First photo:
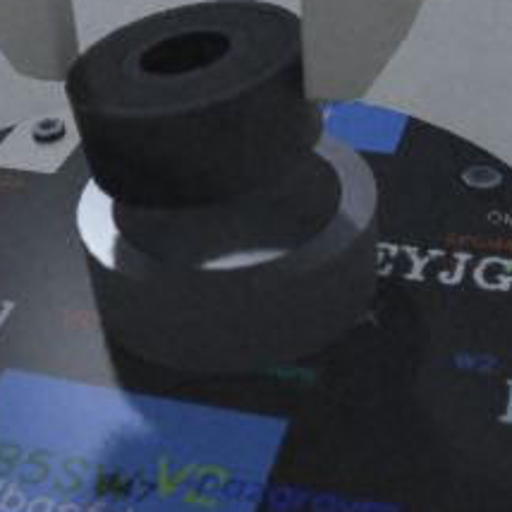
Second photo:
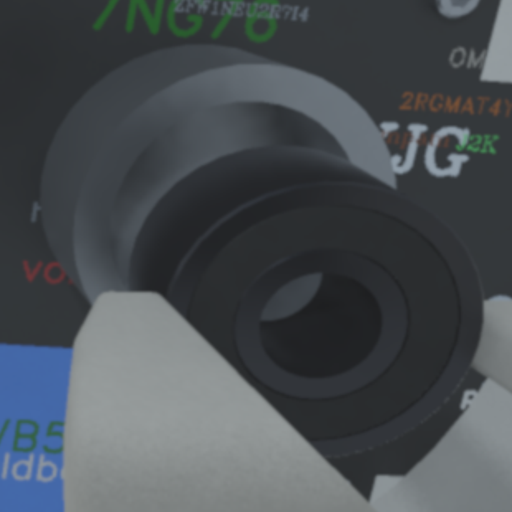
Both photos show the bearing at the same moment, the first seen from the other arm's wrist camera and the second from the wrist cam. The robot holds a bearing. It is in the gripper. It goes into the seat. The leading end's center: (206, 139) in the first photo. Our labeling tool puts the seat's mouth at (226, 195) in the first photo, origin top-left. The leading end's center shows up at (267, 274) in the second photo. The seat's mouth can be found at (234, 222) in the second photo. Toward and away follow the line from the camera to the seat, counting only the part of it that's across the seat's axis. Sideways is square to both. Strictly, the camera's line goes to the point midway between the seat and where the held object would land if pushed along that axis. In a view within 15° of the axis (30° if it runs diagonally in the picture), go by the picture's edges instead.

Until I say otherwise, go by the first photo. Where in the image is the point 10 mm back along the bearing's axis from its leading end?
(190, 76)

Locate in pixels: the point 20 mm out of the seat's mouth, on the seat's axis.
(213, 73)

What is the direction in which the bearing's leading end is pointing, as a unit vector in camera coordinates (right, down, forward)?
[0.09, 0.83, 0.55]

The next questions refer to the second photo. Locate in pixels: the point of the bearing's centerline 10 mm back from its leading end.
(305, 311)

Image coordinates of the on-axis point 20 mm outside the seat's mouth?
(325, 287)

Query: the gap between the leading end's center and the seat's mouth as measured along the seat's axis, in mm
10.9 mm

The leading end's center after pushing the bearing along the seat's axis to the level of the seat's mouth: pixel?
(223, 240)

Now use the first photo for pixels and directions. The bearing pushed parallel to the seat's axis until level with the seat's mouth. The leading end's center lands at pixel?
(213, 204)

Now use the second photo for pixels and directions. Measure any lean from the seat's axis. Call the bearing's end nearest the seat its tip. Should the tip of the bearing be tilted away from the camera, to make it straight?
No

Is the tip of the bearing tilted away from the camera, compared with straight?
Yes

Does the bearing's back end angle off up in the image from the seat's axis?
No

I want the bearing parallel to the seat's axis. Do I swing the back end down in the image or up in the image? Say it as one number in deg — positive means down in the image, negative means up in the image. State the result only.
-4.3

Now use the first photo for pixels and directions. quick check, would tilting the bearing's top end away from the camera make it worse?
yes

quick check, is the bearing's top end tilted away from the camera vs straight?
yes
